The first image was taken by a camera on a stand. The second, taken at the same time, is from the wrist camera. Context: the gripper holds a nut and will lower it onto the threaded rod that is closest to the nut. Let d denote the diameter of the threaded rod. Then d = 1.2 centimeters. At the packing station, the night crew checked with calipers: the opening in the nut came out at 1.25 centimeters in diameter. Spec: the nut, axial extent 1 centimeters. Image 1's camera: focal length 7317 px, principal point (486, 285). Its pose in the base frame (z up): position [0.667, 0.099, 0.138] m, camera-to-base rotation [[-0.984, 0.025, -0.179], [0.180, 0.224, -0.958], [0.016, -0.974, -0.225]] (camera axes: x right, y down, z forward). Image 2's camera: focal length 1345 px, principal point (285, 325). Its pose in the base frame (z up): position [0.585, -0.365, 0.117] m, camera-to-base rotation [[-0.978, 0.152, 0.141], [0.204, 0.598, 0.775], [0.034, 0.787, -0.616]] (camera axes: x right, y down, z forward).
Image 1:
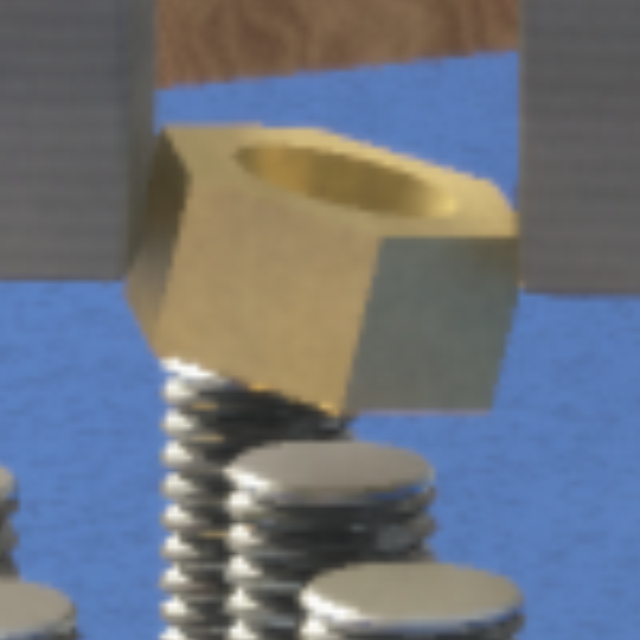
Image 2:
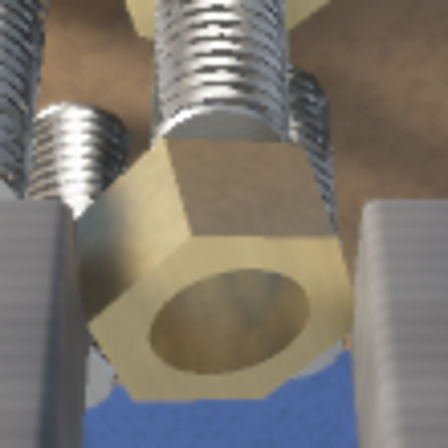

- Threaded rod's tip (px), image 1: (332, 464)
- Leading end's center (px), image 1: (304, 356)
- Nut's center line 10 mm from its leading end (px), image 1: (344, 183)
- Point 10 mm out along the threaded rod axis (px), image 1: (334, 288)
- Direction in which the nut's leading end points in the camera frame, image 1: [-0.23, 0.95, 0.24]
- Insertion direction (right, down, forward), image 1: [-0.02, 0.97, 0.22]
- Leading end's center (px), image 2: (202, 226)
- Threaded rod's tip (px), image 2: (221, 159)
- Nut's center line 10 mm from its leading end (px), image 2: (230, 322)
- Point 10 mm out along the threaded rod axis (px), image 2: (221, 250)
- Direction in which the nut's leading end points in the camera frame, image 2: [-0.24, -0.77, 0.59]
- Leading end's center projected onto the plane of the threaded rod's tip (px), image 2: (202, 169)
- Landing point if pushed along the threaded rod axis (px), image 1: (303, 468)
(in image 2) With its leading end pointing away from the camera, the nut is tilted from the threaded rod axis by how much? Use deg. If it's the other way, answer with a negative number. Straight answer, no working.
0
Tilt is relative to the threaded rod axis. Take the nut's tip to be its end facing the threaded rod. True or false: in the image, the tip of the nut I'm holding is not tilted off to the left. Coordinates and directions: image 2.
False
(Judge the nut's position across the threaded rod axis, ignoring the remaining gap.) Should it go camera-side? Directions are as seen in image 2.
Yes.
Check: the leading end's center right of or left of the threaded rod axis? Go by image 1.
Left
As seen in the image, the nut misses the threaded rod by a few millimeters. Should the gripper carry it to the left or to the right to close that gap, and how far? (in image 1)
To the right, 1.6 mm
